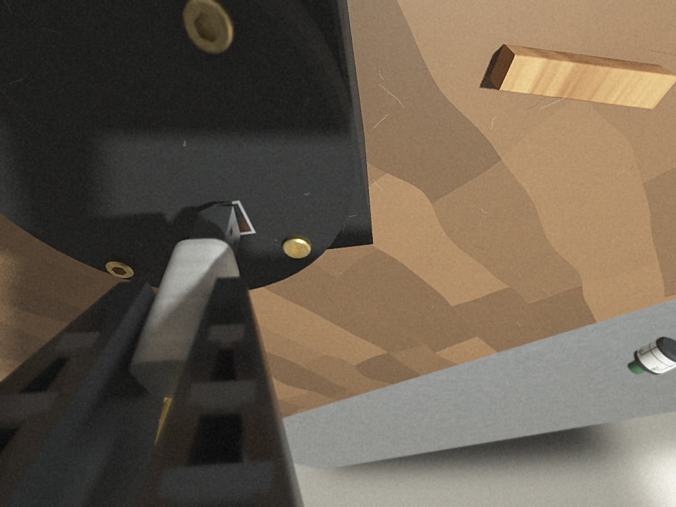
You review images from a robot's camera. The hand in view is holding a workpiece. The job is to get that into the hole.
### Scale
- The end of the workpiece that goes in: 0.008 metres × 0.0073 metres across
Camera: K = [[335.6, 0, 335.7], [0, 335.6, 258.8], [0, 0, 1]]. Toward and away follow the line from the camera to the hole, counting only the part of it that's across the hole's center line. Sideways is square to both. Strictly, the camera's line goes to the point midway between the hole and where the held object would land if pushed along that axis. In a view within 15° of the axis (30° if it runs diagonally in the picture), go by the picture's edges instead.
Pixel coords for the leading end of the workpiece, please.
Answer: (219, 220)

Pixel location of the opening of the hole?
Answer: (229, 219)

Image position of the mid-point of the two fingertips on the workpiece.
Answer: (195, 306)

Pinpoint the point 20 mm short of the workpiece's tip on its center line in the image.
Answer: (199, 293)

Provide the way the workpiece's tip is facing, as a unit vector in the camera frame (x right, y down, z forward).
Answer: [-0.06, -0.72, 0.69]

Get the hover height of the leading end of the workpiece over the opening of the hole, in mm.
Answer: 2.8 mm

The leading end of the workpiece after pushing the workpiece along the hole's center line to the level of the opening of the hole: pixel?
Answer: (222, 212)

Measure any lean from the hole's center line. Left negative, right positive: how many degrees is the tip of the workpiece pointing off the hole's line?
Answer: -3°

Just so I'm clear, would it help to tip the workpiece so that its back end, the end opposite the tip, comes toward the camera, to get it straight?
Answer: No

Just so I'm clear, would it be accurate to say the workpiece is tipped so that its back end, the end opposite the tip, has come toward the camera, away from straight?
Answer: Yes

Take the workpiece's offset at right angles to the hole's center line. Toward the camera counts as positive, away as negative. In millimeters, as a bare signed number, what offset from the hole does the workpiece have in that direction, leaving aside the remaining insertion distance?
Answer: 1.6

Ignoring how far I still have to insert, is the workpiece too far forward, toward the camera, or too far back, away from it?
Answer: It's too far forward.

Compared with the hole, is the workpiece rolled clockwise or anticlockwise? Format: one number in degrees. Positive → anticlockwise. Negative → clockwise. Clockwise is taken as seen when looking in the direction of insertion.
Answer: -11

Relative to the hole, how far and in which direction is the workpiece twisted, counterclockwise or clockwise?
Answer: It's twisted 11° clockwise.
